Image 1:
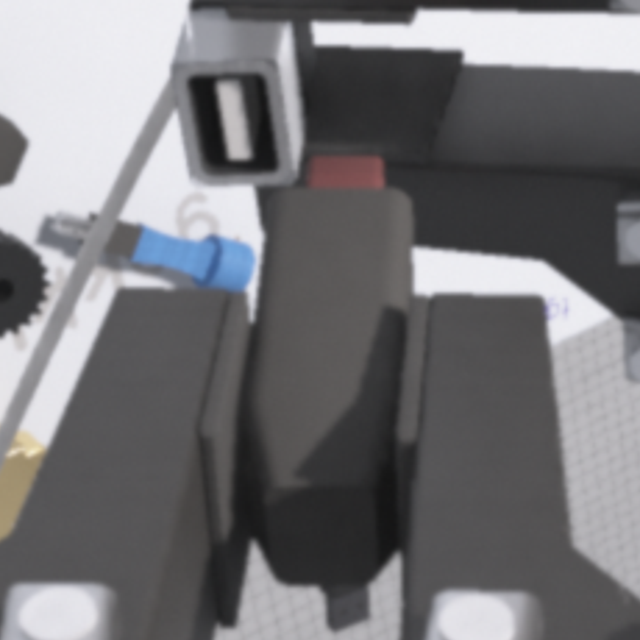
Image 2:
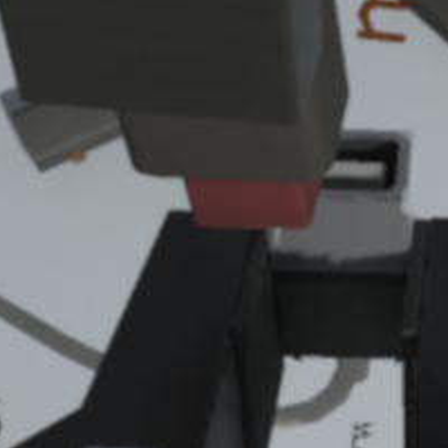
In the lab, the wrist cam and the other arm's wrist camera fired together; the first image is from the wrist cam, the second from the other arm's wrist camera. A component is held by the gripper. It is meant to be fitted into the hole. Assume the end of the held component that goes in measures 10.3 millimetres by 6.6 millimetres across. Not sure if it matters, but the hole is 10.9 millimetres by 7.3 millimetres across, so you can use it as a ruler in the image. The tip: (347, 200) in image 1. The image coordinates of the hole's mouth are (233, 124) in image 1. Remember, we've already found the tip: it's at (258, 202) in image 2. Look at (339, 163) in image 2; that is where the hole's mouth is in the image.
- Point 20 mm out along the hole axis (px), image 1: (203, 254)
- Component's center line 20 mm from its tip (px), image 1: (336, 350)
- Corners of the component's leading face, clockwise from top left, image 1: (307, 155), (382, 154), (386, 245), (313, 245)
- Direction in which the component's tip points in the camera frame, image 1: [-0.02, -0.63, 0.77]
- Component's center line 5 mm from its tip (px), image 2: (249, 160)
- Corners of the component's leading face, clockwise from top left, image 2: (208, 174), (323, 177), (310, 232), (192, 228)
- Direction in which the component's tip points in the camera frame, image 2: [0.05, 0.70, 0.71]
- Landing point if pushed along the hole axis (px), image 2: (263, 238)
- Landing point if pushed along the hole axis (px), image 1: (351, 173)
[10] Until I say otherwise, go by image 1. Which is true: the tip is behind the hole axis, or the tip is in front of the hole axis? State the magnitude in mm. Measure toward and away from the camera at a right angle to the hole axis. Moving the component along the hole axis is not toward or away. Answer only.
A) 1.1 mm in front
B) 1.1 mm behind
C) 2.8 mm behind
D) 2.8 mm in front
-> C
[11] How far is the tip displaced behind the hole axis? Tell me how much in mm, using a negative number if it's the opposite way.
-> 2.8
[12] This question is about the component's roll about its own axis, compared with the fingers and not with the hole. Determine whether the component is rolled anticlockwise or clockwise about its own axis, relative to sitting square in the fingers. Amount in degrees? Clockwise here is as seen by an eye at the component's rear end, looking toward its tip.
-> 0 deg
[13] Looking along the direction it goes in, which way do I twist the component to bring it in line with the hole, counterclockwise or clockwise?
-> Twist it 4° counterclockwise.
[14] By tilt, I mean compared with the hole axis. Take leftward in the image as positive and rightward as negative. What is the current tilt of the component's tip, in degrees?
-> 2°
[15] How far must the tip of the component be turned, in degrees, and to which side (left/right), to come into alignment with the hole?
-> 2 degrees, right
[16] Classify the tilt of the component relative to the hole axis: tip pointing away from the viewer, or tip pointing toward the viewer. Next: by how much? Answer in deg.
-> 3 deg toward
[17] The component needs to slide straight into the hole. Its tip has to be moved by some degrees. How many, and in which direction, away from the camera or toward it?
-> 3 degrees, away from the camera.
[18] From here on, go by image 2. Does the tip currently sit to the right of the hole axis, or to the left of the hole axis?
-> Left
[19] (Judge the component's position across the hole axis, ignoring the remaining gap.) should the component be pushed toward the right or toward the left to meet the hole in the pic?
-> toward the right
